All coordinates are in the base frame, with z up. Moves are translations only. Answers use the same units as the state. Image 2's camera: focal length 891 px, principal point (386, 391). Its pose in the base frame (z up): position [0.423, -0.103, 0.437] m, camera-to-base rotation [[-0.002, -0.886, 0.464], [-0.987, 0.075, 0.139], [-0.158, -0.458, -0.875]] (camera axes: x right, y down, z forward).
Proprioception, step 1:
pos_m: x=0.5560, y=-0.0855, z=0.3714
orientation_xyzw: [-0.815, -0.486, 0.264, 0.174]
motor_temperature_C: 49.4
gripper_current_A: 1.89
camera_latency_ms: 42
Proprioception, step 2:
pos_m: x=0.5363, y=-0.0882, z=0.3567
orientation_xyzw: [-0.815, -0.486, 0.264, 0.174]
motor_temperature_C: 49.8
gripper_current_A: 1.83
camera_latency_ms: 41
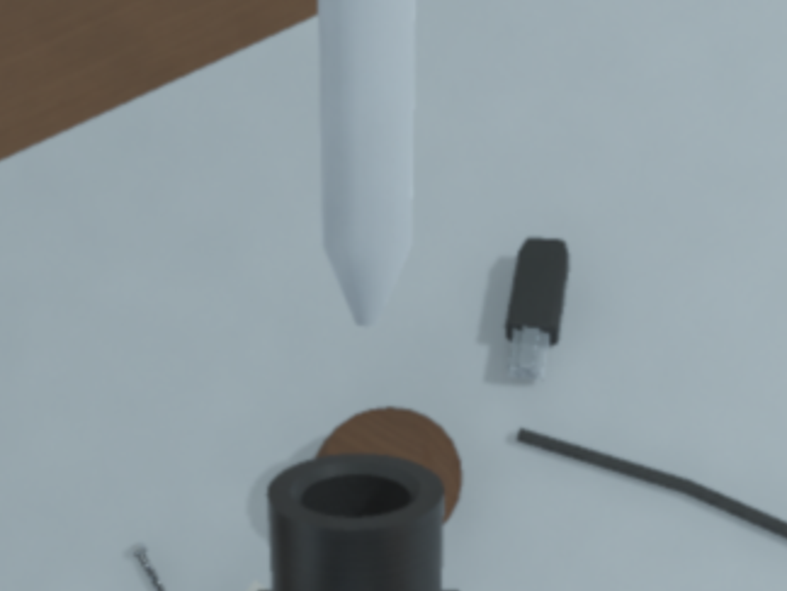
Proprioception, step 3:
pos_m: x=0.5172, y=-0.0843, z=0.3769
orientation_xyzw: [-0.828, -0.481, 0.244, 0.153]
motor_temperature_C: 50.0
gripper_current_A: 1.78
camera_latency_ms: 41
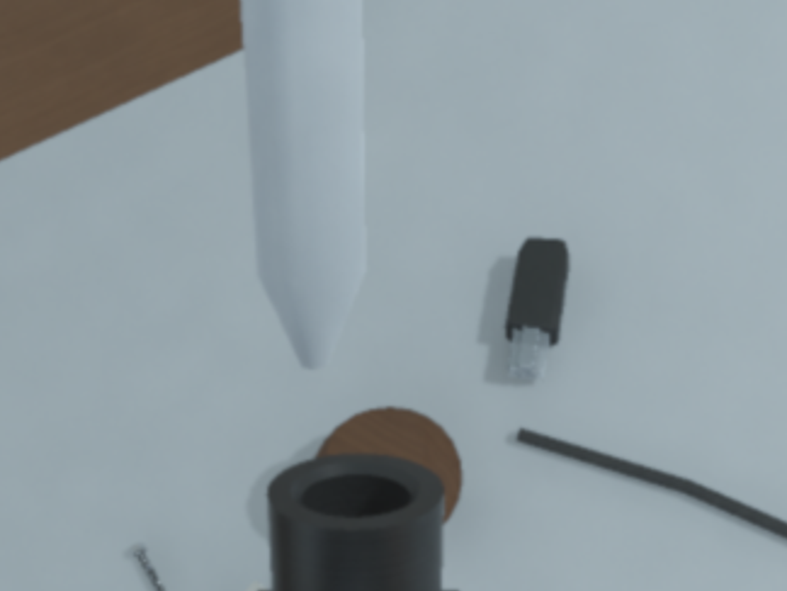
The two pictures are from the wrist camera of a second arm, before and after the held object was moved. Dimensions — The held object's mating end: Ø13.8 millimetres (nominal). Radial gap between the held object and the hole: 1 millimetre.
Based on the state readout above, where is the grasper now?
x=0.5172, y=-0.0843, z=0.3769
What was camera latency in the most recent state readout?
41 ms
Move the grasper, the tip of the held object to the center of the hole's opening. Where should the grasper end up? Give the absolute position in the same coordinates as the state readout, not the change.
x=0.5075, y=-0.0863, z=0.3577
